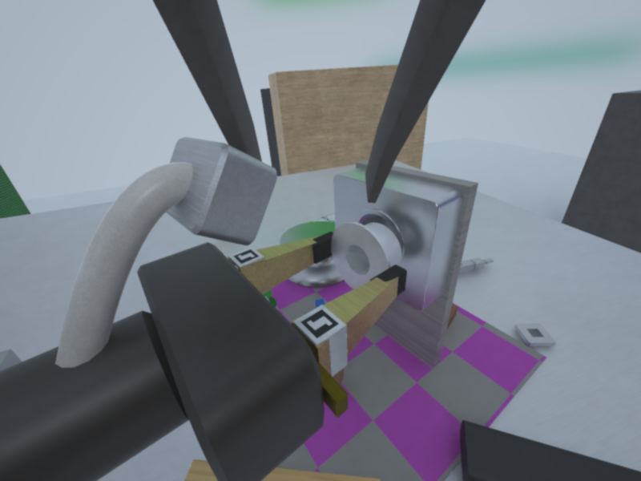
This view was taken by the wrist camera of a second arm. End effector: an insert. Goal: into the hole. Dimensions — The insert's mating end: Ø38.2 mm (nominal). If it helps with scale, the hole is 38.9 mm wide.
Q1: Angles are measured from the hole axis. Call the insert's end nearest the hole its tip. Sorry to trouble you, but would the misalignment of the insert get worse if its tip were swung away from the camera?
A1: Yes

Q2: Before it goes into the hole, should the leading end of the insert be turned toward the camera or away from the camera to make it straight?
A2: toward

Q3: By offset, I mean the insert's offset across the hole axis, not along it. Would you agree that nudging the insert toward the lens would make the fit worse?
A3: Yes

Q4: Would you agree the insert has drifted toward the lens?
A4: Yes

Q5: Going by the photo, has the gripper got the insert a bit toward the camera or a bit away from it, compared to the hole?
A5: A bit toward the camera, 12.2 mm.

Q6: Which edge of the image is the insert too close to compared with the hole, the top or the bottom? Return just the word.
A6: bottom

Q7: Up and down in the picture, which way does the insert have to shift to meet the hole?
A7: Up

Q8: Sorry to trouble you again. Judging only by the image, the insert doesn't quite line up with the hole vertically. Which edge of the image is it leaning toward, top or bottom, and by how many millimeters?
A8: Bottom, 6.2 mm
